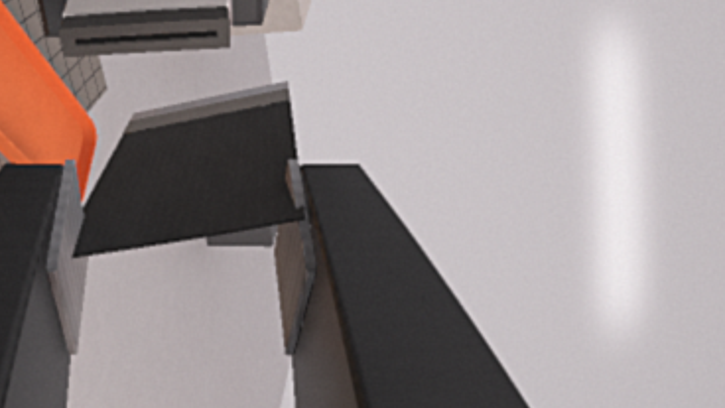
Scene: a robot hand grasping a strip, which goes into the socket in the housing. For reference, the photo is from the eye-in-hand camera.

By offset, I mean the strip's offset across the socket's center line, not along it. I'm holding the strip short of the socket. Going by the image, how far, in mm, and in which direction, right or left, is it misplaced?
12 mm, right
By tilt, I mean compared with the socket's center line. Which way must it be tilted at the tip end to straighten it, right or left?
left
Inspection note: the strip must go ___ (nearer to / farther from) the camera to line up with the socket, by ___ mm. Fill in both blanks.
Farther from, 1 mm
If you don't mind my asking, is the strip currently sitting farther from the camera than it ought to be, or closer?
closer
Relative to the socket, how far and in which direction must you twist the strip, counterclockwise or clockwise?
Twist it 12° clockwise.
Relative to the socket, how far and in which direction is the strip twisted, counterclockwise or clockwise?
It's twisted 12° counterclockwise.
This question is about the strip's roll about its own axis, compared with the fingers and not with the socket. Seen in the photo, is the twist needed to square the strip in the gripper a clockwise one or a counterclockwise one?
It's a clockwise twist.
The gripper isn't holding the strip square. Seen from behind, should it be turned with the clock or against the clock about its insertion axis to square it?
It should be turned with the clock.
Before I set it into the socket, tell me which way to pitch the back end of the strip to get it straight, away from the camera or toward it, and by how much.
Away from the camera by 20°
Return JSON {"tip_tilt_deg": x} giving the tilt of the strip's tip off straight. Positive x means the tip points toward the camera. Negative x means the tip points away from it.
{"tip_tilt_deg": -20}
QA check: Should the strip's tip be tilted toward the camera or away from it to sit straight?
The tip should be tilted 20° toward the camera.
